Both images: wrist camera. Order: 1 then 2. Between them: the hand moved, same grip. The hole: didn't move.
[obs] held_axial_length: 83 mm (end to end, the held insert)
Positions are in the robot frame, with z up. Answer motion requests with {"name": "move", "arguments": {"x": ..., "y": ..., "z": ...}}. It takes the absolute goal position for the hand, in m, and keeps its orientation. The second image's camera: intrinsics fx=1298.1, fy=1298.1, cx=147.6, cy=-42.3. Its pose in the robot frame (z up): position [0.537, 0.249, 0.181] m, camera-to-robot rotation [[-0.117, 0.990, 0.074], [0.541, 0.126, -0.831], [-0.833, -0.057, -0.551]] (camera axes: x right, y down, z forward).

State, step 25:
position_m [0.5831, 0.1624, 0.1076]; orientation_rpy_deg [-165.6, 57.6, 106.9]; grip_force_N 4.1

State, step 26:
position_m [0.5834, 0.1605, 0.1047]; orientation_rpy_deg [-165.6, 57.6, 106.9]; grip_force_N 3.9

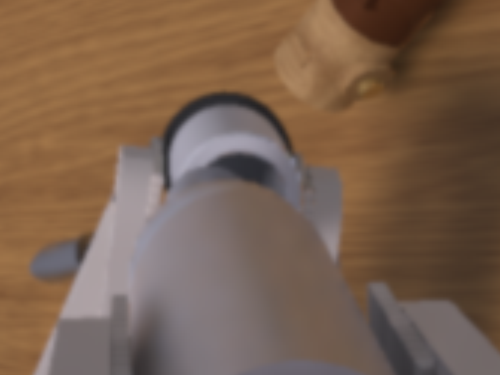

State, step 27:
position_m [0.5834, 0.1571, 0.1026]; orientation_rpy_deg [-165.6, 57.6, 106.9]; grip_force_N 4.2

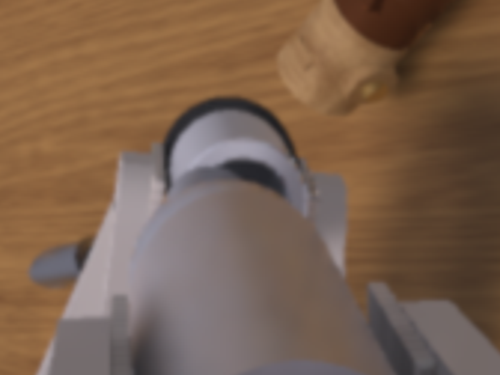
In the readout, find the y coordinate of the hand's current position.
0.1571
